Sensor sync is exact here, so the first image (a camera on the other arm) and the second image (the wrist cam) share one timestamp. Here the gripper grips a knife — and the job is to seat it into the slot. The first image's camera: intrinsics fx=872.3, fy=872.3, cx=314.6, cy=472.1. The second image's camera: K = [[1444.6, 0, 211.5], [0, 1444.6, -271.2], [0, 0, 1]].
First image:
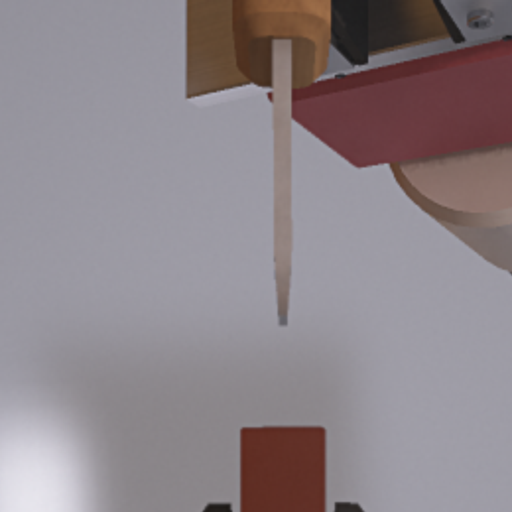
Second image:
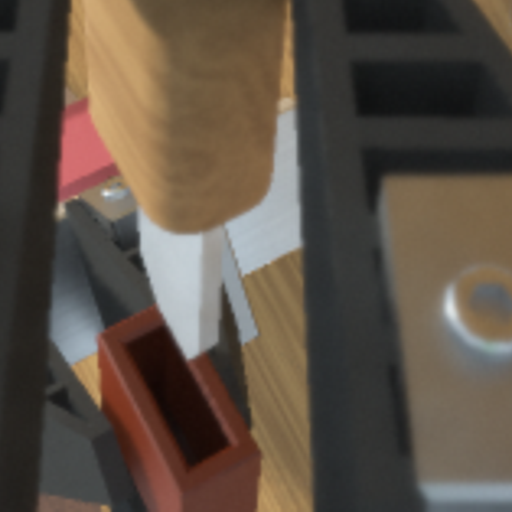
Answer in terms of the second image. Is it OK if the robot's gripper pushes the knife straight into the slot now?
Yes. It's lined up and straight, so slide it straight in.

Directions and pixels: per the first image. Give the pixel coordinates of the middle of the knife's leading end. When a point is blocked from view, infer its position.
(283, 321)

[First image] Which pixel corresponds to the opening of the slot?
(282, 430)

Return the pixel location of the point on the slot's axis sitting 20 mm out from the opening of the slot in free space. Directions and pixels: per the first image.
(282, 282)

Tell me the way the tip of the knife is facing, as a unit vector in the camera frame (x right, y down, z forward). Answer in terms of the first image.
[0.00, 1.00, 0.00]

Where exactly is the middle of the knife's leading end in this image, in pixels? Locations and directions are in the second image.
(177, 330)

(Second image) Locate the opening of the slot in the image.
(176, 390)

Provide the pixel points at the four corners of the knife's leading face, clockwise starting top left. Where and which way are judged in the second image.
(158, 306), (167, 301), (197, 355), (188, 360)

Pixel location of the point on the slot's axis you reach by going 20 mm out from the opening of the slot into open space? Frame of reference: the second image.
(177, 305)

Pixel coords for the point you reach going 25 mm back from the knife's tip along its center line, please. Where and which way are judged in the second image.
(178, 207)

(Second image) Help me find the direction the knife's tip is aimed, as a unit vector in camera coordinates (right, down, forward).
[-0.02, 0.76, 0.65]

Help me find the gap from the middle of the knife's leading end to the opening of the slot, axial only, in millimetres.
14.9

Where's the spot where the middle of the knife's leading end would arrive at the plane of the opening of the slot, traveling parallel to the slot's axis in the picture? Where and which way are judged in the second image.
(177, 392)

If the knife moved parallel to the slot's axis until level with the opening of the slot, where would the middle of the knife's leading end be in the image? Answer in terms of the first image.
(283, 430)

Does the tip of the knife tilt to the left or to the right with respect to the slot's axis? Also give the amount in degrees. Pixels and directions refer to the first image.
0°
